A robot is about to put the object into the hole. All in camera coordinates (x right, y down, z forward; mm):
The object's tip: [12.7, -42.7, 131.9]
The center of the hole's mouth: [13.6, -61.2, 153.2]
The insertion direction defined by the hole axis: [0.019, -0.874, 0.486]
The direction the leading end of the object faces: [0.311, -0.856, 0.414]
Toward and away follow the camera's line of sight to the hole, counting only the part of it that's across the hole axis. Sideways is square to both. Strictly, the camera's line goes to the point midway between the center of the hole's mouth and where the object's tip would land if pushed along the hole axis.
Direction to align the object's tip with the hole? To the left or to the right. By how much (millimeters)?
left, 0.7 mm

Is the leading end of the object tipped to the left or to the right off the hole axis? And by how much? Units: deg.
right, 17.3 degrees

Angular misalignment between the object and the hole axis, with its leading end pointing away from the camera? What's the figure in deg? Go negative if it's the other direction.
-1.3

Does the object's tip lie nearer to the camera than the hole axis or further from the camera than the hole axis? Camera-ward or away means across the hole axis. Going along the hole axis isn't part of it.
nearer
